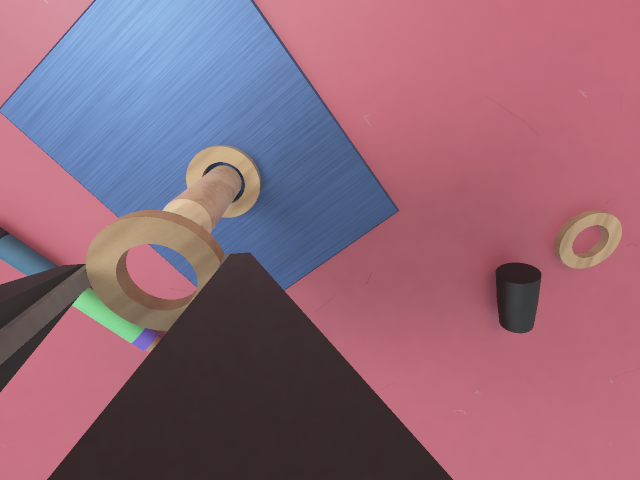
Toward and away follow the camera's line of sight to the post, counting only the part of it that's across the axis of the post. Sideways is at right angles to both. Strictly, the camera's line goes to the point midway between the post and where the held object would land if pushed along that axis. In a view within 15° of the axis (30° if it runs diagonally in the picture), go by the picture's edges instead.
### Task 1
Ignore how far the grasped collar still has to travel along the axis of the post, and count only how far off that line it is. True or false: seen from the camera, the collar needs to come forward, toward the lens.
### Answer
True
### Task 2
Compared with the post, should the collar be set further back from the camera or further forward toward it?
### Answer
Further forward
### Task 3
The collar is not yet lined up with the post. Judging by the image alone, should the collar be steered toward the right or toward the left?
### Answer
Toward the left
